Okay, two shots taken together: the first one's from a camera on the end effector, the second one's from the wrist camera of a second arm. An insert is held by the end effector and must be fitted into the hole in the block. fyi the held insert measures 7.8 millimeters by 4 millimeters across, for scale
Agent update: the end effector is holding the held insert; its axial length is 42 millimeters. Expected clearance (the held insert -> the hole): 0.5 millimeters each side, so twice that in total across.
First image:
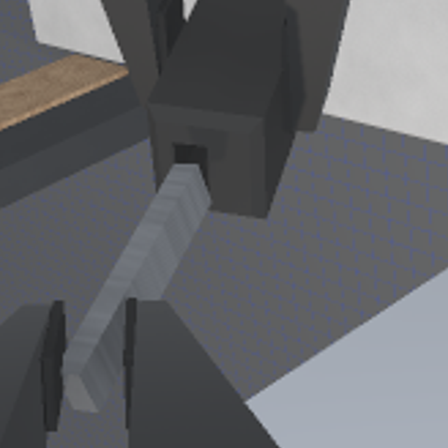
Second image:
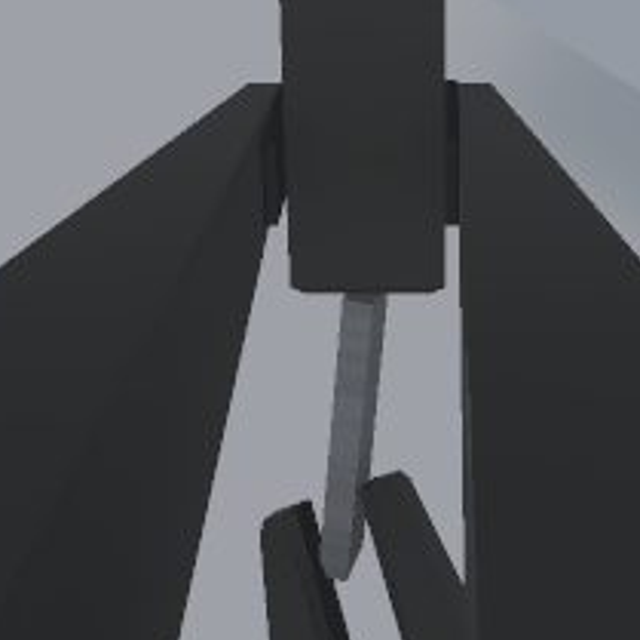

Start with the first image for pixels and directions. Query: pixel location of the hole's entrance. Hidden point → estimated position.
(190, 168)

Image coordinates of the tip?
(193, 182)

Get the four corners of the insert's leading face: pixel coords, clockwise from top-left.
(174, 163), (197, 164), (211, 202), (188, 200)

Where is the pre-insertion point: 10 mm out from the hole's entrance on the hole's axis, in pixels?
(171, 211)

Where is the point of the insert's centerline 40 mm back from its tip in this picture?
(81, 383)

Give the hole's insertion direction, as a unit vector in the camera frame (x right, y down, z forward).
[0.30, -0.69, 0.66]

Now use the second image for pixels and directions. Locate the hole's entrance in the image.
(354, 261)

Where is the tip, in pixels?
(366, 287)

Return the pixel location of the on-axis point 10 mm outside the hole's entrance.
(356, 333)

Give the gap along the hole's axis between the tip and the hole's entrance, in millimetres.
3.5 mm

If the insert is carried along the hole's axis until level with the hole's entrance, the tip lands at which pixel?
(365, 262)

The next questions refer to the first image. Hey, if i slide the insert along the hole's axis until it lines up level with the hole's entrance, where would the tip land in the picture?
(199, 168)

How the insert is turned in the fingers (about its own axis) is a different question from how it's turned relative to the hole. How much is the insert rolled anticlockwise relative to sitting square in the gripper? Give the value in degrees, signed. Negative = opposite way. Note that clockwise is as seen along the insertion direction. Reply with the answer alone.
17

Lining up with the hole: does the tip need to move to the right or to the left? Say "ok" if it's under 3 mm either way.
ok

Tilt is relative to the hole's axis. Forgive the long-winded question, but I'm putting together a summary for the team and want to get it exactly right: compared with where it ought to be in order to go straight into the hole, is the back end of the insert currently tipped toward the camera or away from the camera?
Away

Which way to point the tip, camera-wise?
Away from the camera.

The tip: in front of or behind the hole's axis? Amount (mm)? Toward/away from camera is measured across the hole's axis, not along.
In front, 0.7 mm

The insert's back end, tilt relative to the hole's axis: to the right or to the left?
Left
